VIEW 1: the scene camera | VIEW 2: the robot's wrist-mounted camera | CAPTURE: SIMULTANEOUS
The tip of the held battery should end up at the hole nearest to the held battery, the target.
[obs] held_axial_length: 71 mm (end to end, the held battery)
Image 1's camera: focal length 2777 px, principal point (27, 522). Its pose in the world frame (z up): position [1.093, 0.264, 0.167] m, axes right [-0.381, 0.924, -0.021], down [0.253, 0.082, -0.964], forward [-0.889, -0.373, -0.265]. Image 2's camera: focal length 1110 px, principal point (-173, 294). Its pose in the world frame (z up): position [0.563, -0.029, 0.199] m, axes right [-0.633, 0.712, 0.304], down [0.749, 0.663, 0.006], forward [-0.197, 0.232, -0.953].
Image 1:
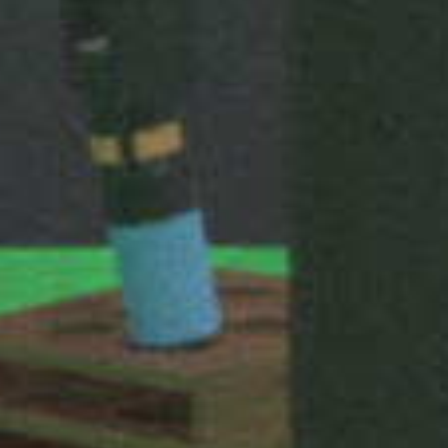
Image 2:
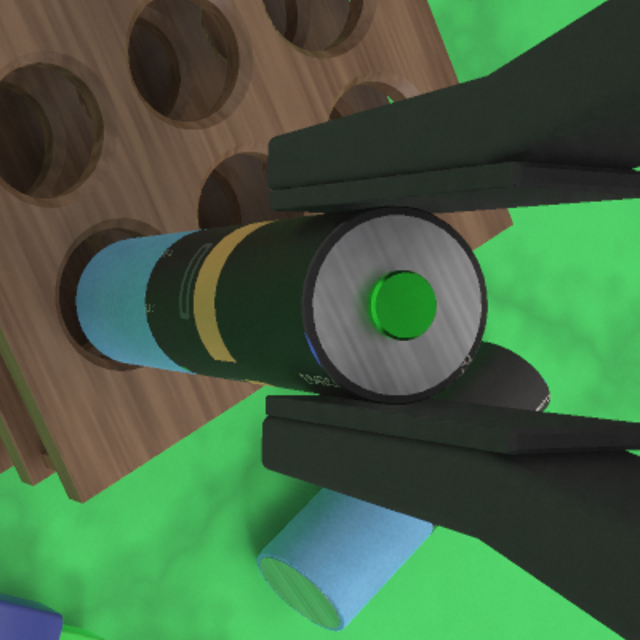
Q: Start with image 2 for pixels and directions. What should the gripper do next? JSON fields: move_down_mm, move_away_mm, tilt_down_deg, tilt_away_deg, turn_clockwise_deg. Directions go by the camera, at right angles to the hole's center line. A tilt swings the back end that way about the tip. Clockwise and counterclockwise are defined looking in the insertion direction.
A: {"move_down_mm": -1.1, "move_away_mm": -1.2, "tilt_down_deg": 0, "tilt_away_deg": 11, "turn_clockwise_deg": 0}

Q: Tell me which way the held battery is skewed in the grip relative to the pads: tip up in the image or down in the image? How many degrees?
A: 0°

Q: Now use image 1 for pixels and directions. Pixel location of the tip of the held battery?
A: (176, 333)

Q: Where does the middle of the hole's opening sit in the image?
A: (169, 341)

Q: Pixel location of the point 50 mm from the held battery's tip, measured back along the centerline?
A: (135, 125)

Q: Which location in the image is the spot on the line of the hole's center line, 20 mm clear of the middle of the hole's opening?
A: (169, 256)

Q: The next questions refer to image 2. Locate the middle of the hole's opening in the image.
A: (123, 294)

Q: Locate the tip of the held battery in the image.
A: (135, 301)

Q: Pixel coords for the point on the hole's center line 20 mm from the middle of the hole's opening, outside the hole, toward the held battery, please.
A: (196, 295)

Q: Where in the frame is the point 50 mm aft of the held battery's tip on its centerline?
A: (295, 303)

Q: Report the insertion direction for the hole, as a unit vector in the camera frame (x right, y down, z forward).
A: [-0.30, -0.01, 0.95]

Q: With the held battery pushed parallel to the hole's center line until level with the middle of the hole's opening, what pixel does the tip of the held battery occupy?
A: (129, 301)

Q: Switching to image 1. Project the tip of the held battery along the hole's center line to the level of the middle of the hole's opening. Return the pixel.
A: (176, 341)

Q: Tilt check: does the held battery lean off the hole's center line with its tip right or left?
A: Right

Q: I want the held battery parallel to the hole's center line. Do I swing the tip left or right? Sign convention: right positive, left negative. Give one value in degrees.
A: -10

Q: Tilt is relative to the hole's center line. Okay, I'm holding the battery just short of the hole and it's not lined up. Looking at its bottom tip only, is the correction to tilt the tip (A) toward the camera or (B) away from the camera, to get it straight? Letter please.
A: A

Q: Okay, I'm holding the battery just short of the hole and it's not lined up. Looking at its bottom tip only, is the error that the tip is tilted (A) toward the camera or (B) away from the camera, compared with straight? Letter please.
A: B
